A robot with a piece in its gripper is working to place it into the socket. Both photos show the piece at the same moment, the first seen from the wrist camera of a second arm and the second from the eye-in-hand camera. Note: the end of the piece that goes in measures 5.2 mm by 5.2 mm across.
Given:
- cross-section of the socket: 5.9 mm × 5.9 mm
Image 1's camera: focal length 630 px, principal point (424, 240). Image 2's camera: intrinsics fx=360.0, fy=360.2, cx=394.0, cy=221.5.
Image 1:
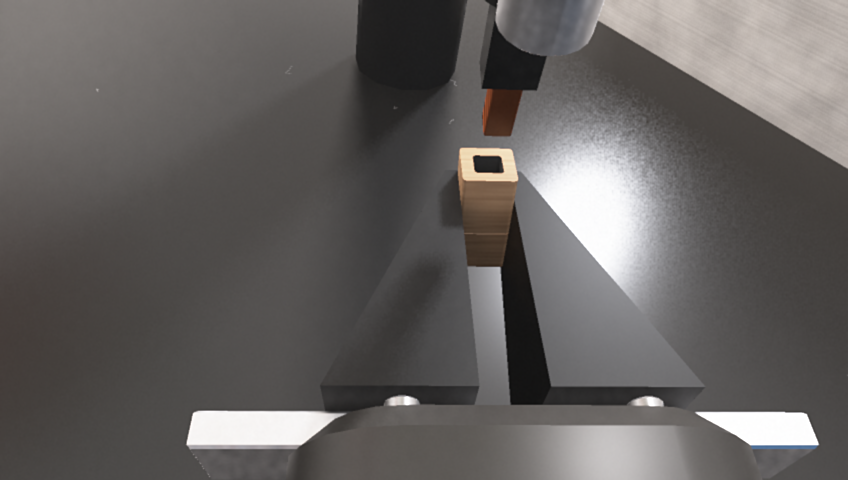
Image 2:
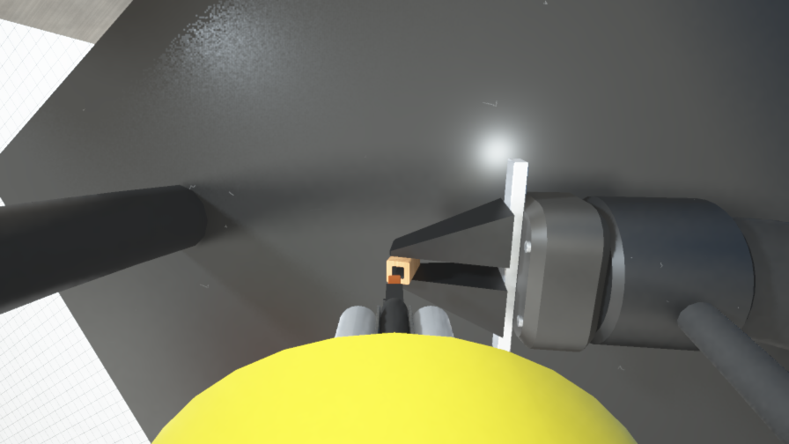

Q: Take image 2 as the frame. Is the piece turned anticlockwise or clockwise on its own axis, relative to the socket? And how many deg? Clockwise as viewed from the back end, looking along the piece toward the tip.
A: 0°
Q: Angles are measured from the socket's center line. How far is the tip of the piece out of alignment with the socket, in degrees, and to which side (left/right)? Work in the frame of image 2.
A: 16 degrees, left
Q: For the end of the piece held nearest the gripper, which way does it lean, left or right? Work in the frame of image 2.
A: right
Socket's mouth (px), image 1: (488, 164)
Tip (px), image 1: (496, 126)
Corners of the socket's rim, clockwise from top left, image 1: (472, 155), (501, 155), (504, 173), (474, 172)
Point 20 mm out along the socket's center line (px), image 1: (500, 72)
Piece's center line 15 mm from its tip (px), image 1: (510, 66)
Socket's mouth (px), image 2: (397, 272)
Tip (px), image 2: (394, 280)
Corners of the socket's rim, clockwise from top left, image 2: (391, 265), (404, 267), (404, 279), (391, 277)
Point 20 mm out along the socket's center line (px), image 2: (384, 291)
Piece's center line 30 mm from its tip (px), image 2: (394, 317)
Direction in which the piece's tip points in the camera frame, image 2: [0.00, -0.26, 0.96]
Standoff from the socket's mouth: 9.6 mm
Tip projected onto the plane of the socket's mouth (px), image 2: (400, 272)
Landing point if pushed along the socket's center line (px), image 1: (490, 167)
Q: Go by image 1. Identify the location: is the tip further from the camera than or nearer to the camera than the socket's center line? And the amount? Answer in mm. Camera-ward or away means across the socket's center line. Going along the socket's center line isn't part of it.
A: Nearer, 1.0 mm
